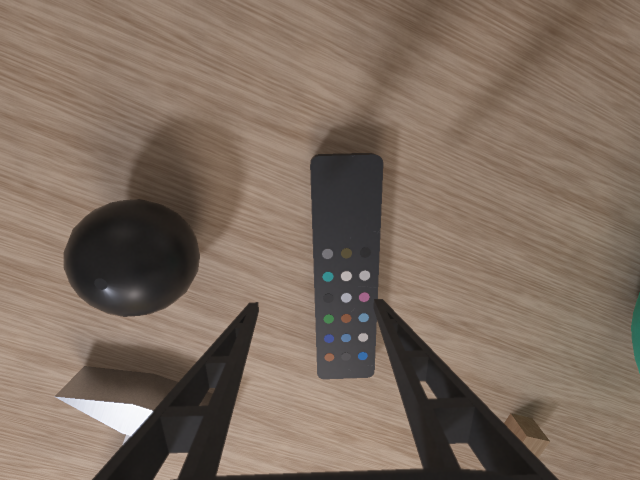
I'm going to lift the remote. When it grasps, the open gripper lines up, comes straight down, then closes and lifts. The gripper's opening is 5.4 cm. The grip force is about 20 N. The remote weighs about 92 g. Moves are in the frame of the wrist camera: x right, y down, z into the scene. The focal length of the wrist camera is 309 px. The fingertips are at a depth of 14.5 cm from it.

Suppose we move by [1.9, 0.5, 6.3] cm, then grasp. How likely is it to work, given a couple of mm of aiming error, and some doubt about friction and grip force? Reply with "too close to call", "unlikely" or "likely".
too close to call

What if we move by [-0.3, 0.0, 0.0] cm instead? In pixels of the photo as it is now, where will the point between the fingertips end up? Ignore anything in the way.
[308, 305]

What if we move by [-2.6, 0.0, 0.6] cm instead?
[262, 302]

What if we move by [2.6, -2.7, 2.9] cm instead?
[363, 246]
